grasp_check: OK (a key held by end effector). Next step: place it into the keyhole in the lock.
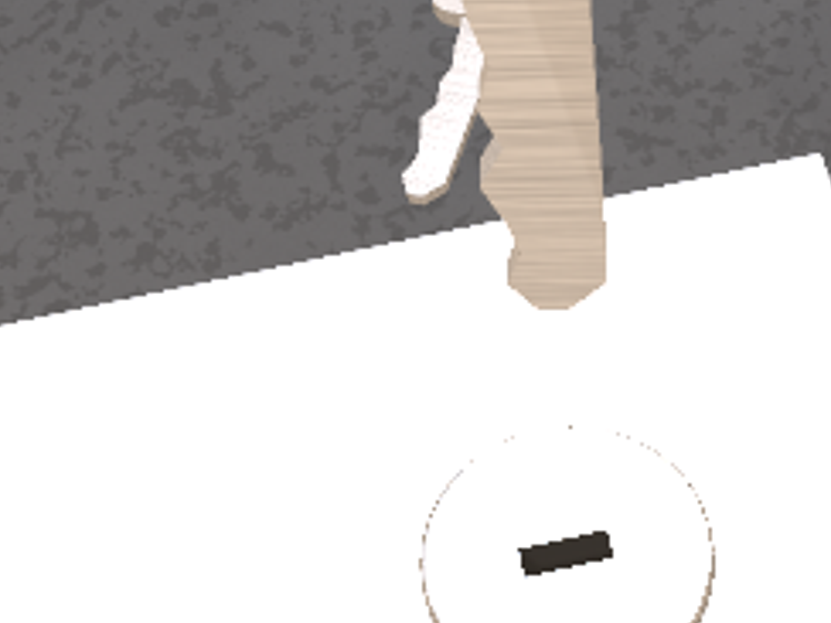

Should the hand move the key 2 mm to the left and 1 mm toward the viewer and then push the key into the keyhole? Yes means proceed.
No. Turn the key 13° anticlockwise, as seen from its upper end. Then make that move, and push it straight in.

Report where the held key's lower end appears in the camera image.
(554, 296)

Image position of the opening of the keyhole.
(566, 553)

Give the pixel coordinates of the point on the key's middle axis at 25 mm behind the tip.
(521, 31)

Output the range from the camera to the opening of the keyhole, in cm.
14.4 cm

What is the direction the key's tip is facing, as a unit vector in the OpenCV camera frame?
[0.04, 0.44, 0.90]

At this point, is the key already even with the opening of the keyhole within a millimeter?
No

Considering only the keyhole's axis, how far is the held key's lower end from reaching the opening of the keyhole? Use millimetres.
39 mm

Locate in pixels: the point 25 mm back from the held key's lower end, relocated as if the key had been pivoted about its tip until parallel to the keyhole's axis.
(521, 31)

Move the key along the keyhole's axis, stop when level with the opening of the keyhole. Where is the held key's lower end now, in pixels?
(584, 545)

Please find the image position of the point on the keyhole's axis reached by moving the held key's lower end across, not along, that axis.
(529, 306)
